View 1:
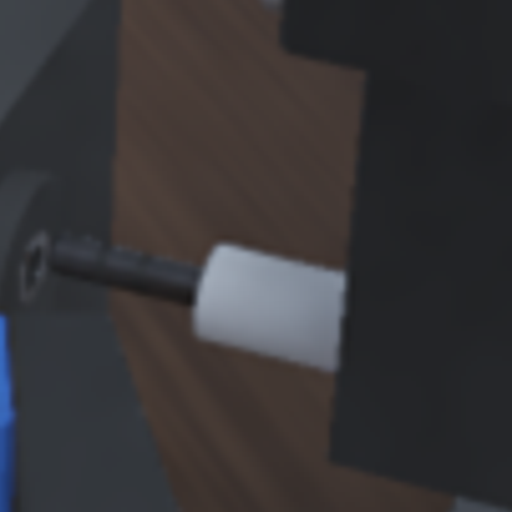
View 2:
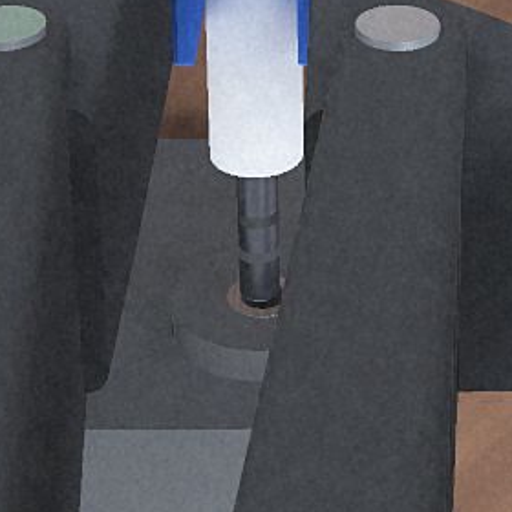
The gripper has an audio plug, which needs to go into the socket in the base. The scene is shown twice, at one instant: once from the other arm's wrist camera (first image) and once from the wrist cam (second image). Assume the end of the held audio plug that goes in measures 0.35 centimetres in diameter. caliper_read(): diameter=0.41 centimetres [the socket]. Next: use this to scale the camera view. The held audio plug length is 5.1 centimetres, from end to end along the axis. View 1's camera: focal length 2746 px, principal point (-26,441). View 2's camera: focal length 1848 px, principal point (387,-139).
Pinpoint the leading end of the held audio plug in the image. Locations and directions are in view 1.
(53,251)
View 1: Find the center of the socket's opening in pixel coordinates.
(33,268)
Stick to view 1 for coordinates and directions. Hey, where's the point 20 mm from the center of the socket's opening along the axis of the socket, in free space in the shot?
(258,325)
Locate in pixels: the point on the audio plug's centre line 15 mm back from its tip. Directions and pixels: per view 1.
(222,294)
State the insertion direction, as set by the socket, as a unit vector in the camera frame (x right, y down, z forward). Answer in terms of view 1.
[-0.92, -0.26, 0.30]
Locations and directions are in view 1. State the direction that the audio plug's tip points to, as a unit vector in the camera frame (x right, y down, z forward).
[-0.92, -0.26, 0.30]
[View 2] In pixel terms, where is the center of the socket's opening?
(263,295)
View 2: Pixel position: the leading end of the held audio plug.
(259,293)
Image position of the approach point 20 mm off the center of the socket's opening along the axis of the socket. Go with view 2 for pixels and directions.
(259,95)
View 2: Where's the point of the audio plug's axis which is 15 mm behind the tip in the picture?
(256,142)
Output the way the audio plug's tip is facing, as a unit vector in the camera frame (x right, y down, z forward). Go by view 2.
[-0.01, 0.93, 0.36]
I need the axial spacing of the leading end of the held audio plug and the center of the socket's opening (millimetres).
1.7
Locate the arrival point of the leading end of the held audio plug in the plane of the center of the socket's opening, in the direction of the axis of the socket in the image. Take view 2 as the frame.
(260,309)
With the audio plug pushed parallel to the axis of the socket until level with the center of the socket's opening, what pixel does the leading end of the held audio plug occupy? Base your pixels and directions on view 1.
(34,246)
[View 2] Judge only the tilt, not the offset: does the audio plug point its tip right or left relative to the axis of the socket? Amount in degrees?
0°
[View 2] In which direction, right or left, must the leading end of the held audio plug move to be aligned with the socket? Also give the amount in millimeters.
0.3 mm right
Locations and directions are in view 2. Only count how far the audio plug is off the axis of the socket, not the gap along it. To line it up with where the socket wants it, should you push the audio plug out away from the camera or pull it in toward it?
Push out
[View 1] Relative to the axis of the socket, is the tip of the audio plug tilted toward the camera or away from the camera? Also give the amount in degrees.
0°
